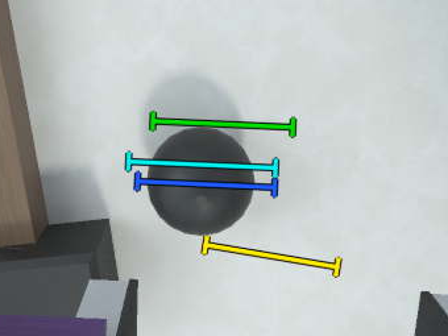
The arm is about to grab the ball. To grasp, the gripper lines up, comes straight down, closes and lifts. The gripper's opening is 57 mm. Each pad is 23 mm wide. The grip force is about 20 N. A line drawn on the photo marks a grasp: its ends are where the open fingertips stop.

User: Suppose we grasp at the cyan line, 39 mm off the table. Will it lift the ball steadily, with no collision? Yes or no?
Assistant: No
